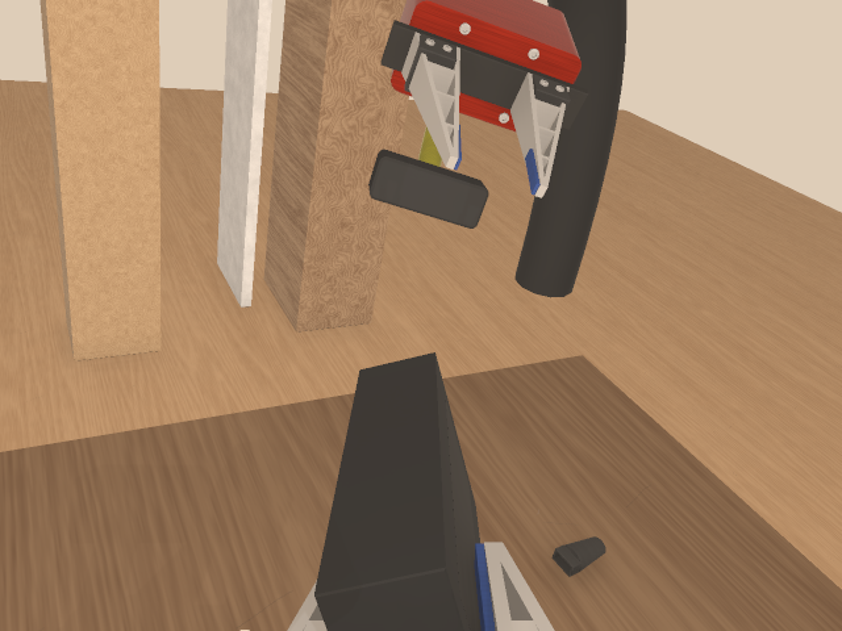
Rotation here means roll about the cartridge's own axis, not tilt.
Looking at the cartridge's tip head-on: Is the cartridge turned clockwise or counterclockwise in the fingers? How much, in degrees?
14° clockwise
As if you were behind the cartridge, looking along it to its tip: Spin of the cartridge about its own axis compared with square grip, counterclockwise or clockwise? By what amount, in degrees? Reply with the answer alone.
14° counterclockwise
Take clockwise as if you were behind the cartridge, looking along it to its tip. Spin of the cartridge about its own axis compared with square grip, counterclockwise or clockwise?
counterclockwise
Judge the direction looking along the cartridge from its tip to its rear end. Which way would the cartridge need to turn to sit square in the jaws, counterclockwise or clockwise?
counterclockwise
